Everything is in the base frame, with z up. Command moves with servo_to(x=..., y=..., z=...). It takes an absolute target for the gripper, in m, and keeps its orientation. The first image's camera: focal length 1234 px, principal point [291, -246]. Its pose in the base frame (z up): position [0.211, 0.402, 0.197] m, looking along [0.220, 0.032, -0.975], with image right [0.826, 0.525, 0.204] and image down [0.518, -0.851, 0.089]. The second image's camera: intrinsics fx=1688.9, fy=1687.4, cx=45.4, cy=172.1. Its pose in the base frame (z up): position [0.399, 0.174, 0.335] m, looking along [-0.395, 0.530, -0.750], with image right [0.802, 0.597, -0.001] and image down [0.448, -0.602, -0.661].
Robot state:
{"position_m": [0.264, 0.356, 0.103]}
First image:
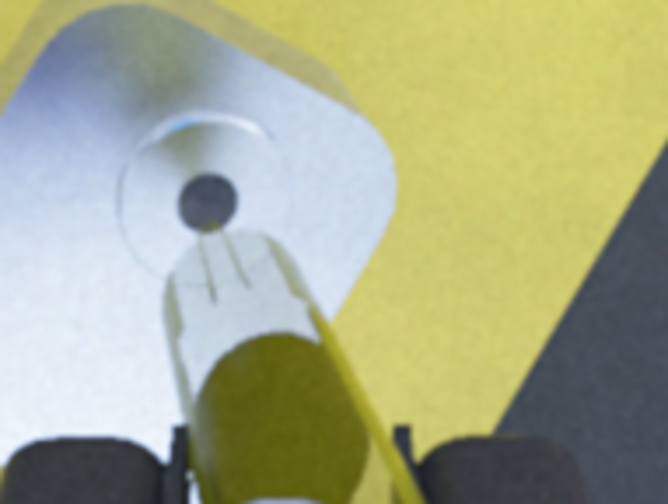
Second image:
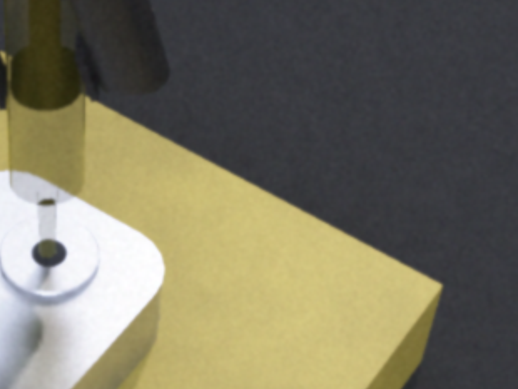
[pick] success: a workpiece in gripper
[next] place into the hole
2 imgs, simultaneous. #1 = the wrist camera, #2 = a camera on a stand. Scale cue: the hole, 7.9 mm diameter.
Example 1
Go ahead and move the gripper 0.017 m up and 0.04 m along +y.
servo_to(x=0.264, y=0.396, z=0.120)
